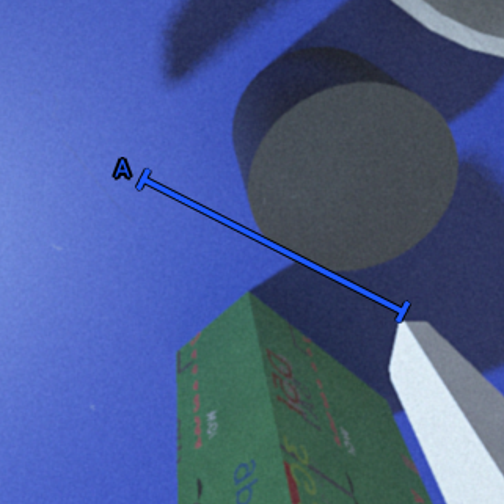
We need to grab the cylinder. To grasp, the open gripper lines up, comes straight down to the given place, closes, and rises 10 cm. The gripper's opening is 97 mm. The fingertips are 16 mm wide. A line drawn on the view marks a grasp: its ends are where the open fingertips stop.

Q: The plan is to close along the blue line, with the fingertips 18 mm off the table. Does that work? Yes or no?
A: No
